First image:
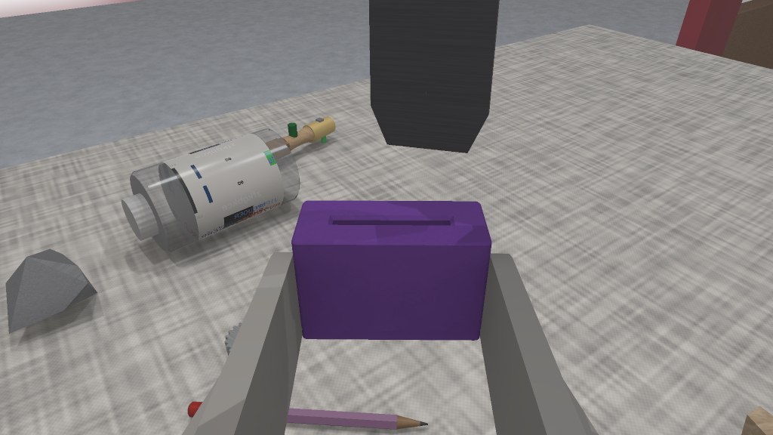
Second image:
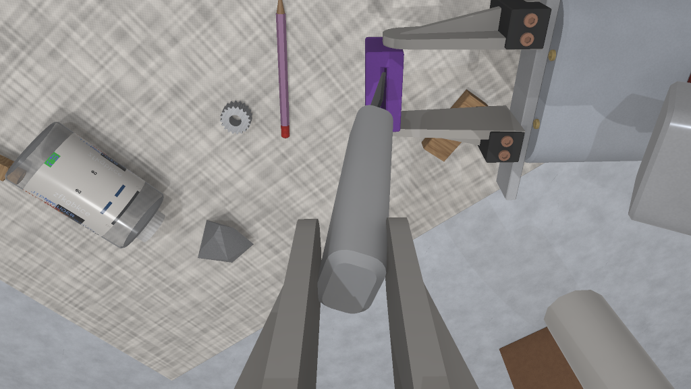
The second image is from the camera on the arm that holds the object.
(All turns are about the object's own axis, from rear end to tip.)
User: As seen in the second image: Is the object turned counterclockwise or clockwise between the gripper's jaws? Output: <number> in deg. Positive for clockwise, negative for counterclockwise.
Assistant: 18
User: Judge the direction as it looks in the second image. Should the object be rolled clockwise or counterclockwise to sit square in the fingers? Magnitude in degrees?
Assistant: counterclockwise, 18°
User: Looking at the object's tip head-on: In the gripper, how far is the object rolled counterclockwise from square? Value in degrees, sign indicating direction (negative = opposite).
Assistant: 18
